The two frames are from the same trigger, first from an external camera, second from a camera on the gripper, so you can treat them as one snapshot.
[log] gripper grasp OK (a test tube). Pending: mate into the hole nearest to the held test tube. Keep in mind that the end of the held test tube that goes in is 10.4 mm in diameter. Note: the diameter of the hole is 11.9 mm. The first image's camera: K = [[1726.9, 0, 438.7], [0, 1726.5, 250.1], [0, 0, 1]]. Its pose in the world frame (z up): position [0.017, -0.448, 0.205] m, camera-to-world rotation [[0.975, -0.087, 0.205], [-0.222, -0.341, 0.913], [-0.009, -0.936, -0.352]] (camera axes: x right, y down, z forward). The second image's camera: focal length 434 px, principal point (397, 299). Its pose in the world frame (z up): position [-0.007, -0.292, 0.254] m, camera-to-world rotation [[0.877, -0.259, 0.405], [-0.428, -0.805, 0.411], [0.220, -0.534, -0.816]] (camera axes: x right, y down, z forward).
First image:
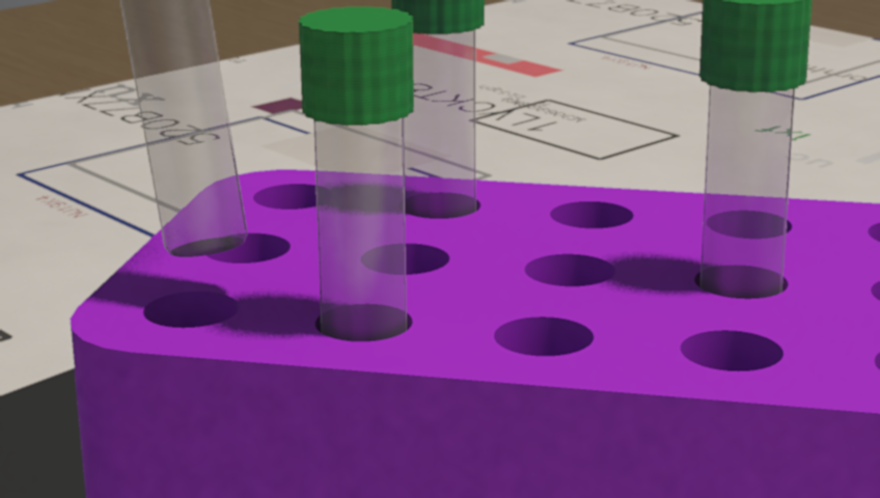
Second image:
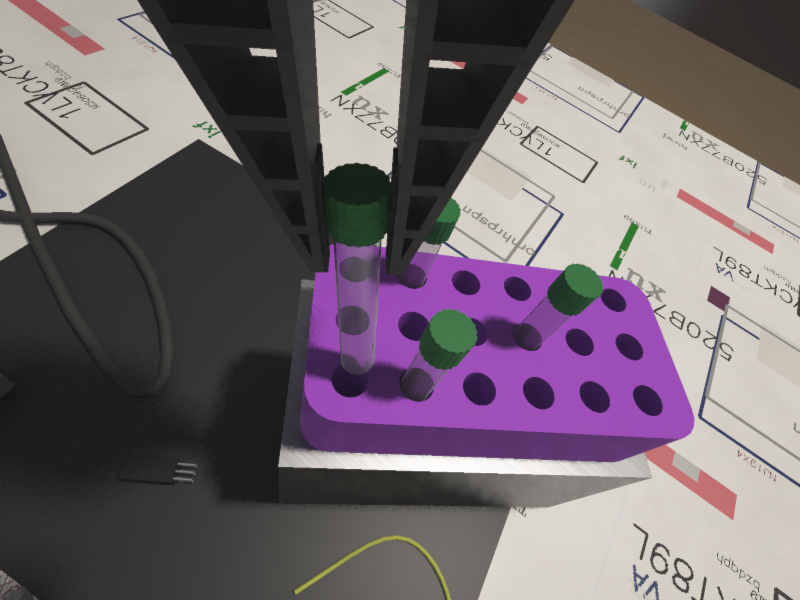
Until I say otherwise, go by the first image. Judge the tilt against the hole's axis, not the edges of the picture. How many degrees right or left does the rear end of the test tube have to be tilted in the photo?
6.1° right.
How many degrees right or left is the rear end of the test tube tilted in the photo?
6.1° left.
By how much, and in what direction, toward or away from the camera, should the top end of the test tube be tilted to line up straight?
7.7° toward the camera
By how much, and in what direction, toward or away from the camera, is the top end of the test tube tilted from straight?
7.7° away from the camera
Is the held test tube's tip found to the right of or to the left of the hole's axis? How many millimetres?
Right, 2 mm
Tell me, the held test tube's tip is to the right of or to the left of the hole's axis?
Right
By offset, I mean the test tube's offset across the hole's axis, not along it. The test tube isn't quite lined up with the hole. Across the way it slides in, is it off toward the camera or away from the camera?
away
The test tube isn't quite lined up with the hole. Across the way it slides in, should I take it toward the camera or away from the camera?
toward
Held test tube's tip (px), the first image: (207, 246)
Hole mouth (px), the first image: (191, 309)
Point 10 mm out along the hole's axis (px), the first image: (186, 233)
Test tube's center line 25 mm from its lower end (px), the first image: (172, 47)
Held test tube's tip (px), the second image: (357, 360)
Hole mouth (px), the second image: (350, 379)
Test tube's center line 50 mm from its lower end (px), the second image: (357, 246)
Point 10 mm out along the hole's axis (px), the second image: (354, 366)
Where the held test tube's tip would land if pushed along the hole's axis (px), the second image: (354, 370)
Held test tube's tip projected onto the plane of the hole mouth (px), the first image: (210, 299)
